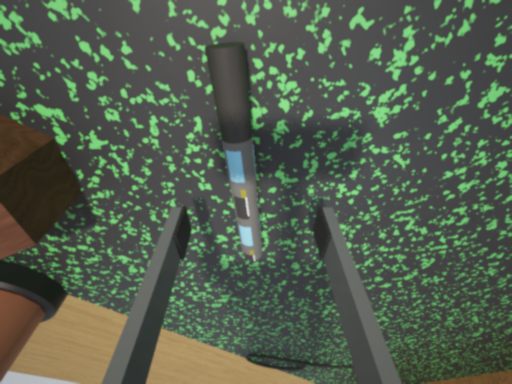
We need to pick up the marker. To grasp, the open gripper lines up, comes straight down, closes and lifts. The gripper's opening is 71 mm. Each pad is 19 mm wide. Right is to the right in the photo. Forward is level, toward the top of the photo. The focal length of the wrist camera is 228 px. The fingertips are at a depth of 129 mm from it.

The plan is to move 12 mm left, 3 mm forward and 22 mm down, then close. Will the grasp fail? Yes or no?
No

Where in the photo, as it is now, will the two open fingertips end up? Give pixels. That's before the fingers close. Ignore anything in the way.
(177, 189) and (290, 189)

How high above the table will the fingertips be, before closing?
5 mm
